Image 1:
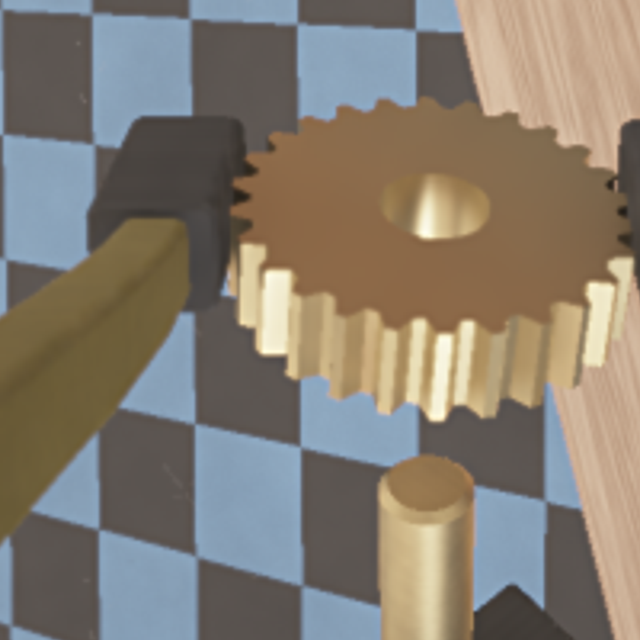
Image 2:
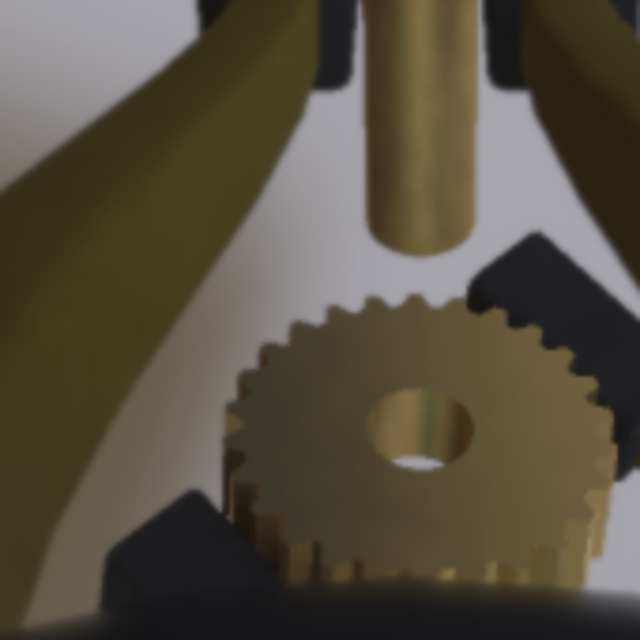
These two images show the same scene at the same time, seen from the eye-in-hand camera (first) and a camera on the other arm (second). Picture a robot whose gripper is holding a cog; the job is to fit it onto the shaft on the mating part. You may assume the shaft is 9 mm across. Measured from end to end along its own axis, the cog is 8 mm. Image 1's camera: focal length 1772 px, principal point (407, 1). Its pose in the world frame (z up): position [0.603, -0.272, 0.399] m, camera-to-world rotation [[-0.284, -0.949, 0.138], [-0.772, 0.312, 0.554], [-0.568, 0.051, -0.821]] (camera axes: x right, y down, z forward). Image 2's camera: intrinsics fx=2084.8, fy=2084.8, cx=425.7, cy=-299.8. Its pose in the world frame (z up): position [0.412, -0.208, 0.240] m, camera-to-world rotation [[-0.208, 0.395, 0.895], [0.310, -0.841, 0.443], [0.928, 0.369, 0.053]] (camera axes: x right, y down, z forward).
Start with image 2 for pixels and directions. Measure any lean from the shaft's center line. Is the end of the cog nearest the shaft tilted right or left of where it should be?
right
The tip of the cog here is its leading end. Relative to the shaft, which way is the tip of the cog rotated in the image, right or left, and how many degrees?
Right, 3 degrees
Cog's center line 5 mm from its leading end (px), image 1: (432, 235)
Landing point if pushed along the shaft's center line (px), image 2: (420, 226)
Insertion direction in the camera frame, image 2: [0.00, -0.88, -0.47]
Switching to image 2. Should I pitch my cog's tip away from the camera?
No.
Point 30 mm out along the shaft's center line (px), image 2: (421, 483)
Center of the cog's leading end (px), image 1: (427, 282)
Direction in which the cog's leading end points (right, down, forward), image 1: [-0.07, 0.88, 0.47]
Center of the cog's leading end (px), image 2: (420, 427)
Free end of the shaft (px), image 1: (426, 483)
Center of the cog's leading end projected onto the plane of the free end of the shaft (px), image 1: (427, 482)
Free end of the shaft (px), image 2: (420, 226)
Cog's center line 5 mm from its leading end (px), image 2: (417, 470)
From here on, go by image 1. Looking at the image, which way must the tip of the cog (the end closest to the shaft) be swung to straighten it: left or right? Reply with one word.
right
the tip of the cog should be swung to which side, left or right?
right
